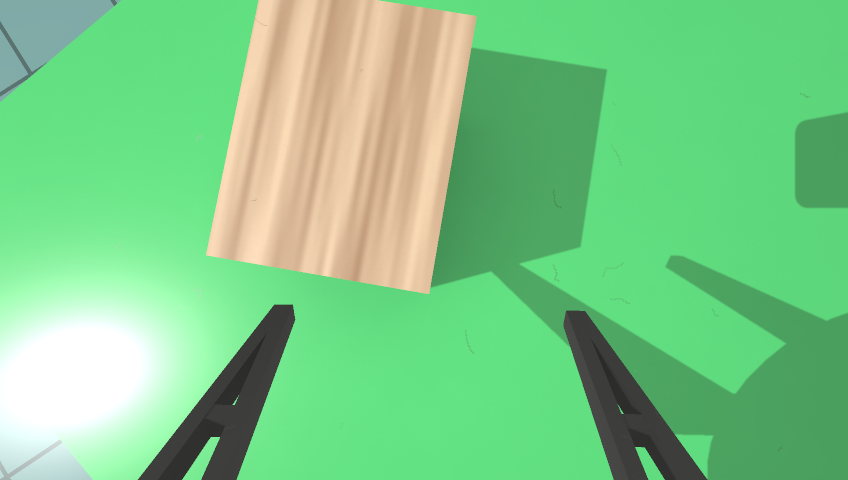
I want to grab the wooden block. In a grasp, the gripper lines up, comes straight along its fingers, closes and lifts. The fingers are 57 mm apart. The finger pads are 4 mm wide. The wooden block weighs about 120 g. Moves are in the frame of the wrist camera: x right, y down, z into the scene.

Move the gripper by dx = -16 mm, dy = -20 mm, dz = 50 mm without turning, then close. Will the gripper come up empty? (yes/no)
yes
